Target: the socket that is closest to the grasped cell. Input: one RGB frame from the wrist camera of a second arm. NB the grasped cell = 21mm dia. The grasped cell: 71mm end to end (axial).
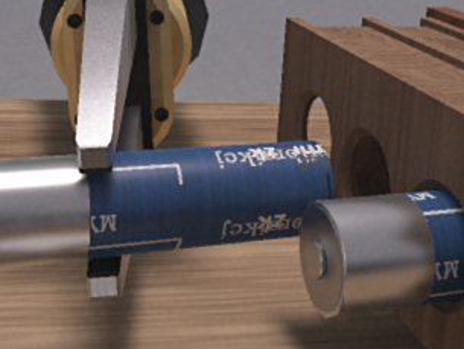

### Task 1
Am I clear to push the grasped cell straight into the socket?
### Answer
Yes. It's lined up and straight, so guide it straight in.
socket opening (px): x=363, y=182
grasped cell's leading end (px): x=316, y=186
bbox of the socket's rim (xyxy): [343, 135, 386, 229]
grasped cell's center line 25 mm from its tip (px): x=210, y=195
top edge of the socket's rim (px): x=359, y=135
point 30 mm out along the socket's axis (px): x=241, y=191
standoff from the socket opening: 12.0 mm
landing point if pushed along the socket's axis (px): x=364, y=182
